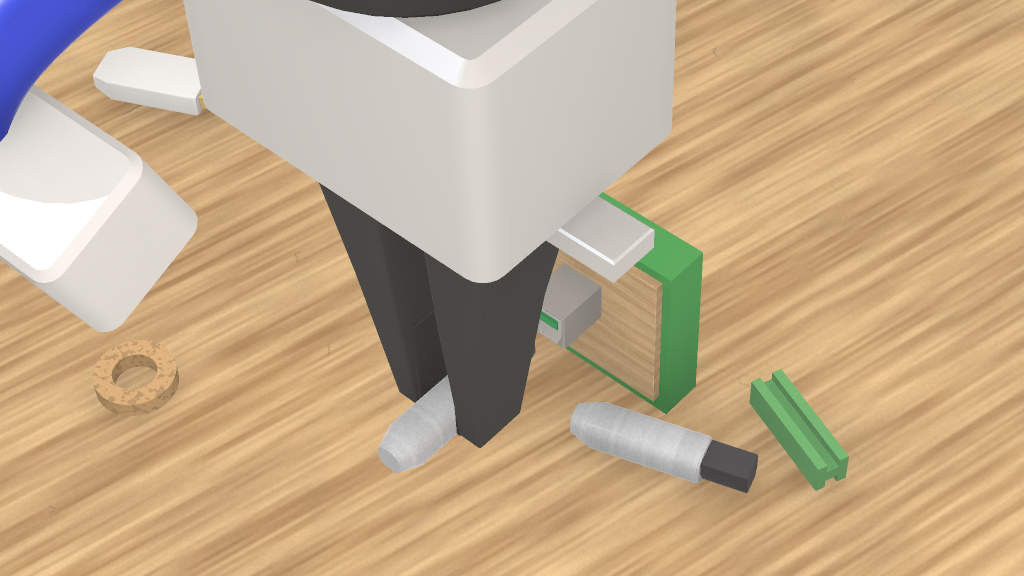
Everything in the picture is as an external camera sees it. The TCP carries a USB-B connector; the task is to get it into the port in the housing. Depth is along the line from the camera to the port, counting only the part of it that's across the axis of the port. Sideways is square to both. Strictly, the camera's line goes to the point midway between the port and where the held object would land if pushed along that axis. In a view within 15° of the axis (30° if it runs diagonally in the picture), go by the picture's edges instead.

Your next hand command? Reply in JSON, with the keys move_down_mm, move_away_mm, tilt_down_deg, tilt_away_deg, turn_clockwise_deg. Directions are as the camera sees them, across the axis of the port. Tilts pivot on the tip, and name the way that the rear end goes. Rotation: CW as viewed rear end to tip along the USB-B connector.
{"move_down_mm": 0.1, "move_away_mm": 0.1, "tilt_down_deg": 0, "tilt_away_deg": 0, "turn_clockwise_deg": 0}
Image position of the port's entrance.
[545, 323]
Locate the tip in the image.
[523, 341]
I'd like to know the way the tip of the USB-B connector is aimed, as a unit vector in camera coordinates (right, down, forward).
[0.67, -0.57, 0.48]
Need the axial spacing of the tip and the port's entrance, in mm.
7.9 mm
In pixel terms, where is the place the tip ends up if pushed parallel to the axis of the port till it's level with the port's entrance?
[545, 322]
